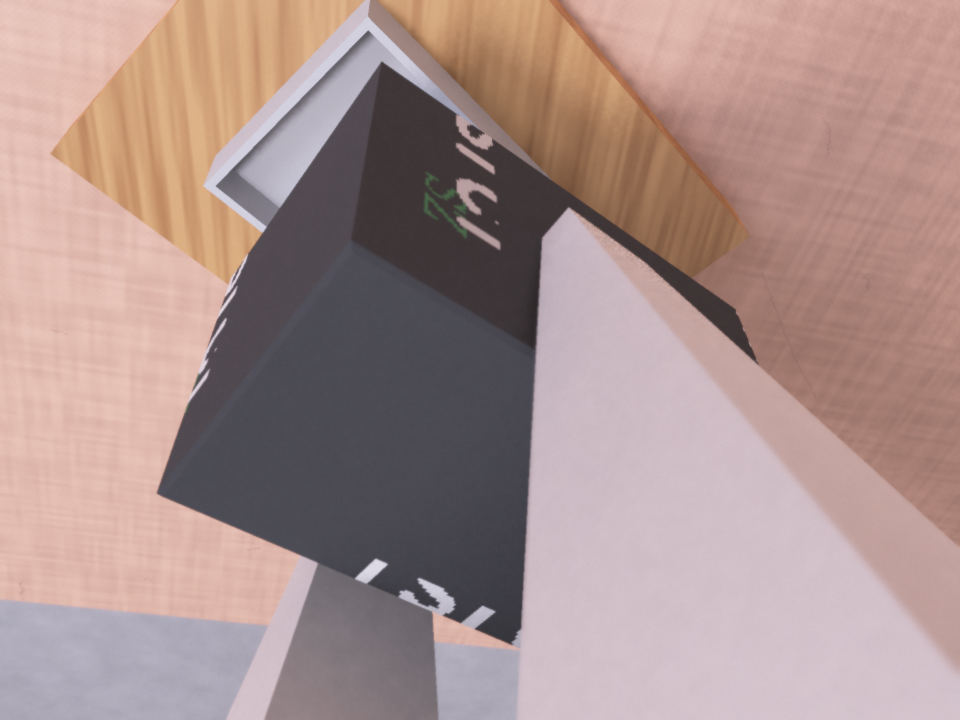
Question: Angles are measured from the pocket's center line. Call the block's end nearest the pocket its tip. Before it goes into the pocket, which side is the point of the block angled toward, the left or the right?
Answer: It's angled toward the right.

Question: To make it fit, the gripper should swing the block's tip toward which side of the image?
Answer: Left

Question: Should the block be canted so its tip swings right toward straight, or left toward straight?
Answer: Left

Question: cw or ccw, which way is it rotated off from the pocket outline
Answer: ccw

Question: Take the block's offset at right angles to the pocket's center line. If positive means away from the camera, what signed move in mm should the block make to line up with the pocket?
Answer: +10.7 mm

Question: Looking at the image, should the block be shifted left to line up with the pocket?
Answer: Yes

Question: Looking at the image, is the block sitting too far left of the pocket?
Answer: No

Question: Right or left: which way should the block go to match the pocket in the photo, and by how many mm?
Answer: Left, 9.9 mm
